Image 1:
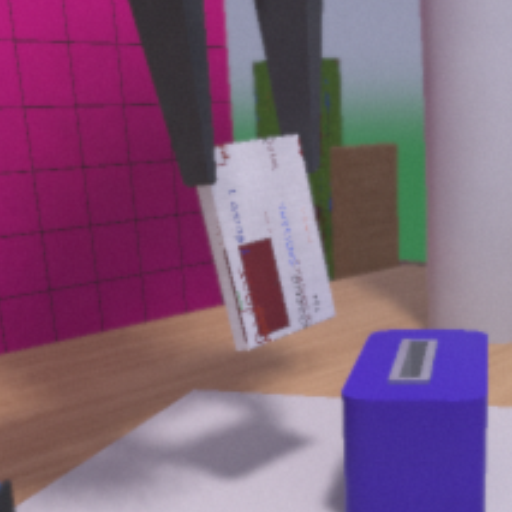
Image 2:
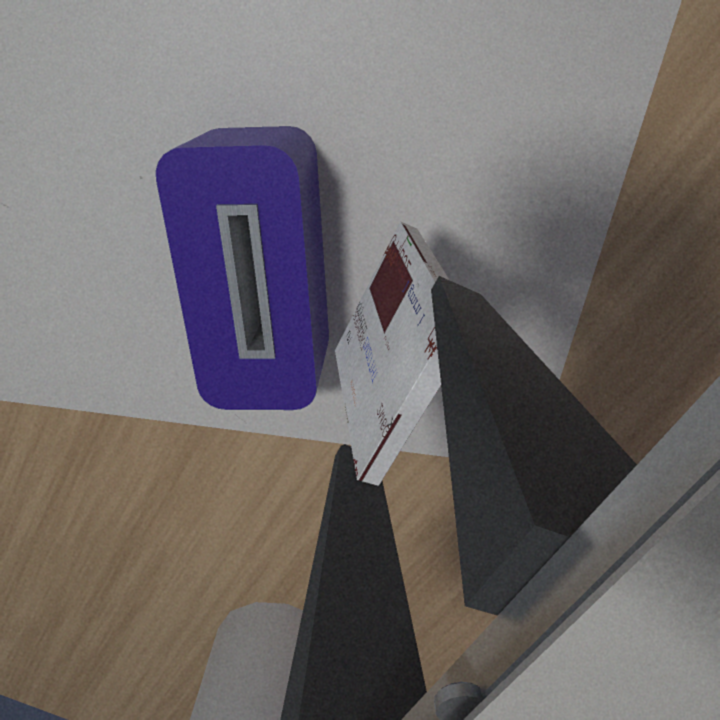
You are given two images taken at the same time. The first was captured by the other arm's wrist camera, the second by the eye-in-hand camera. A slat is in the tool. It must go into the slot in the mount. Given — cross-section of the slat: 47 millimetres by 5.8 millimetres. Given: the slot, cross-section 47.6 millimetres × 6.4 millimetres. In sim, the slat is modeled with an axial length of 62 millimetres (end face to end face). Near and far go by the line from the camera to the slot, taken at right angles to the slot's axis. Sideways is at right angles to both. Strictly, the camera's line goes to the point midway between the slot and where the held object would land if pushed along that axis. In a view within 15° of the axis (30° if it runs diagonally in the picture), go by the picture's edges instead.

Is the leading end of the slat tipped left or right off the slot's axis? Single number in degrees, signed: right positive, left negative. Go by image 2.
-10.8
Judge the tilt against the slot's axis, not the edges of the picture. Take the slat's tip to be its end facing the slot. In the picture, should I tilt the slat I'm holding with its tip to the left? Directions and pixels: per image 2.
No
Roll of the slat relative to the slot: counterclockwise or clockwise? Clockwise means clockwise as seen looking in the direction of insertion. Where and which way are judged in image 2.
clockwise
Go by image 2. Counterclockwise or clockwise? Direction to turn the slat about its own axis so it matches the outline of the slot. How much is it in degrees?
counterclockwise, 27.3°
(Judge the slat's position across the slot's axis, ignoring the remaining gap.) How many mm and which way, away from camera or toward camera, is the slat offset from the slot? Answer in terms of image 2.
17.7 mm toward the camera.
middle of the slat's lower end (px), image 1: (288, 332)
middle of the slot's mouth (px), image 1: (414, 358)
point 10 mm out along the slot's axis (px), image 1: (414, 328)
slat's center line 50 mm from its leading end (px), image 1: (254, 180)
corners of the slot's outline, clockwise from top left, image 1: (410, 341), (428, 341), (419, 377), (399, 376)
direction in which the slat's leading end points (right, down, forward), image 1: [0.20, 0.94, 0.29]
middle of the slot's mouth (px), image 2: (247, 286)
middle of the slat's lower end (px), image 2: (374, 292)
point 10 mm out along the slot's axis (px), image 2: (240, 298)
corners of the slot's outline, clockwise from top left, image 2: (227, 215), (247, 215), (265, 350), (247, 350)
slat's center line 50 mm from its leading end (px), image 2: (403, 380)
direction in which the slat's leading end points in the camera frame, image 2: [-0.12, -0.52, 0.85]
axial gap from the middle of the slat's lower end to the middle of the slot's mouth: 8.7 mm
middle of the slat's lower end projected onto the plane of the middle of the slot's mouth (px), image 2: (375, 282)
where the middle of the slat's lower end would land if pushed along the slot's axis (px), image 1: (289, 358)
